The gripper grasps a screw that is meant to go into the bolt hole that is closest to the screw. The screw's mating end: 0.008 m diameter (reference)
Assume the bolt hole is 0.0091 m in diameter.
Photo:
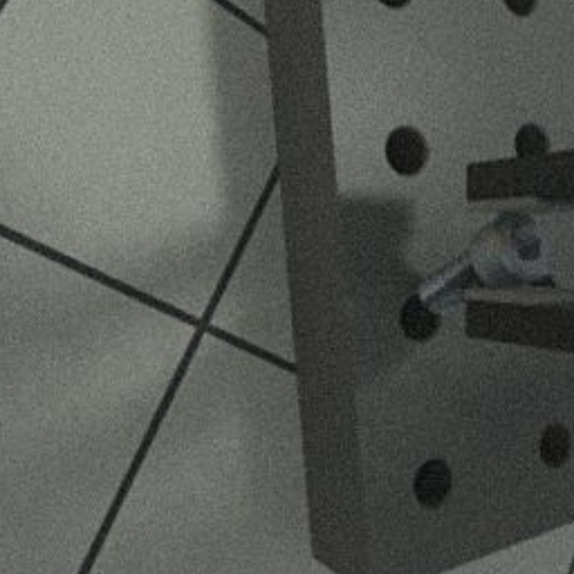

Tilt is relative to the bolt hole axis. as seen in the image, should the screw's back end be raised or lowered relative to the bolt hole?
it should be lowered.

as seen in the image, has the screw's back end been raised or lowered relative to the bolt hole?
it's been raised.

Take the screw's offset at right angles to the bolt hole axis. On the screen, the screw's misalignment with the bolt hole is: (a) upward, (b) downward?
(a) upward

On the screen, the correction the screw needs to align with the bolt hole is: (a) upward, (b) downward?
(b) downward

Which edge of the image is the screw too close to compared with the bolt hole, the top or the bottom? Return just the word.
top
